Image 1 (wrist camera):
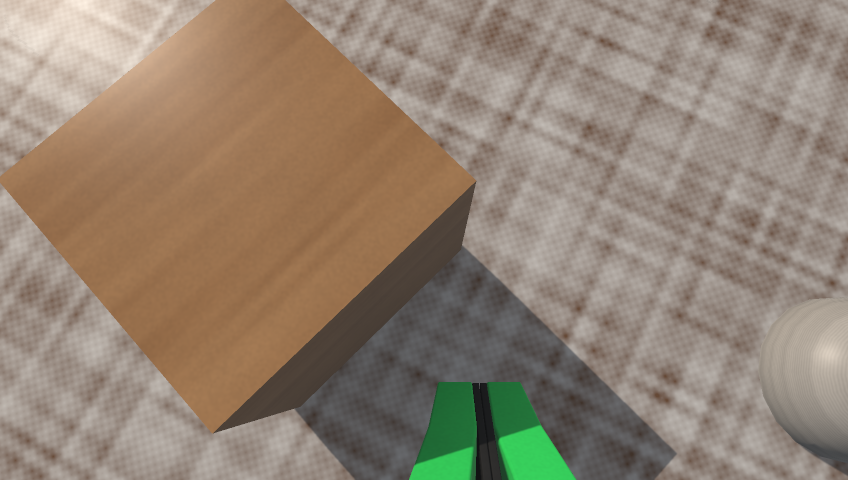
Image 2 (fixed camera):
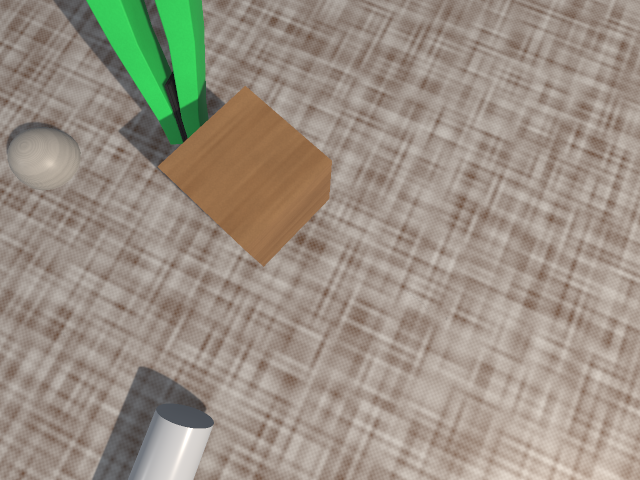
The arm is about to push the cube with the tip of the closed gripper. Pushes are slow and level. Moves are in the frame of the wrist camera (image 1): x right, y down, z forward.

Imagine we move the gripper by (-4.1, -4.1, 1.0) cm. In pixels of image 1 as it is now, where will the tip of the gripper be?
(307, 246)

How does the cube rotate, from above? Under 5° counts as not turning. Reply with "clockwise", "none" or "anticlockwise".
none
